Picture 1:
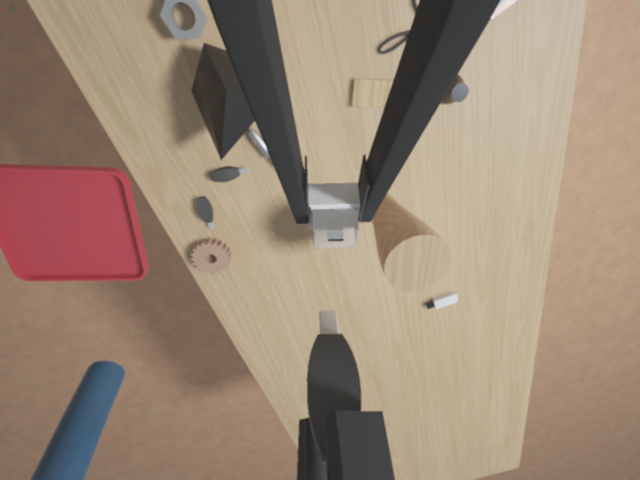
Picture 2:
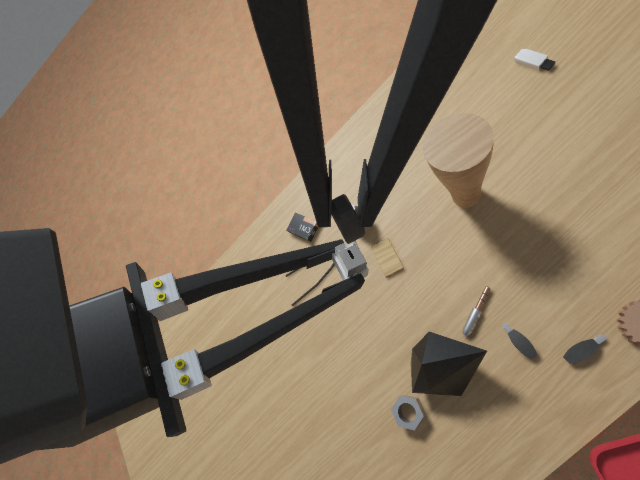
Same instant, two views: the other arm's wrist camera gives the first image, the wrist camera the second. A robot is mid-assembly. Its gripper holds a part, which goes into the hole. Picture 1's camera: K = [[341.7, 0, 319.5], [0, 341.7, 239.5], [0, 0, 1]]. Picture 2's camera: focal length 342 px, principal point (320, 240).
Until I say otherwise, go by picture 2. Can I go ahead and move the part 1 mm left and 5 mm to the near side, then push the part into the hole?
No. That move goes the wrong way. Swing the part's rear end 9° right and 5° to the far side, pivoting on its tip. Move the part 1 mm left and 5 mm to the far side. Then slide it straight in.
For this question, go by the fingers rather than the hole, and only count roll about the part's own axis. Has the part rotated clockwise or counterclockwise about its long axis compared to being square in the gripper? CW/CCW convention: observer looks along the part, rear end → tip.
counterclockwise
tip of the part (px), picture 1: (327, 311)
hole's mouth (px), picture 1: (335, 240)
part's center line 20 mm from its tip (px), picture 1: (331, 369)
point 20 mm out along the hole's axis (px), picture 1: (339, 286)
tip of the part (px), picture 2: (353, 240)
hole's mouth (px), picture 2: (350, 254)
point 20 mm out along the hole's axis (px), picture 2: (352, 240)
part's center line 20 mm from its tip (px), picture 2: (348, 225)
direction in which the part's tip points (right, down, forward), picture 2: [0.21, 0.34, 0.92]
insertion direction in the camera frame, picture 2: [0.05, 0.42, 0.91]
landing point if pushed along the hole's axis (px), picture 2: (351, 262)
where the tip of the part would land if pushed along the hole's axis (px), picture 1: (324, 237)
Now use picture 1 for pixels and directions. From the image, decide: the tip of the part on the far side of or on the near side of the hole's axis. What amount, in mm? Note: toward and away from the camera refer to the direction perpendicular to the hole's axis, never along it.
near side, 2 mm
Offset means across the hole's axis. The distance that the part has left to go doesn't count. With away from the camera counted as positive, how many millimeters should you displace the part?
2 mm
